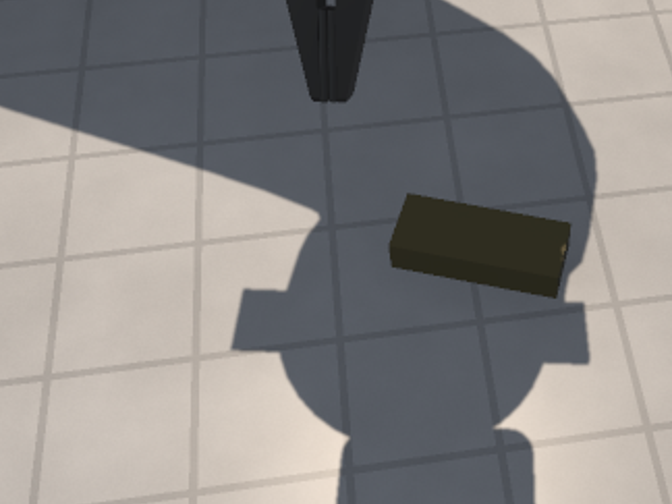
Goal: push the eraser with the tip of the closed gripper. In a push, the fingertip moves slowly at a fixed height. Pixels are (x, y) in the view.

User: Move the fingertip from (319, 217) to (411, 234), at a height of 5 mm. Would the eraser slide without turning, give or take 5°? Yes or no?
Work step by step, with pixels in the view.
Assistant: In the view, it goes mostly right.
The center of mass is at (480, 245).
The push's line passes through the center of mass.
Pushing right, through the center of mass, slides it with almost no turn.
Answer: Yes
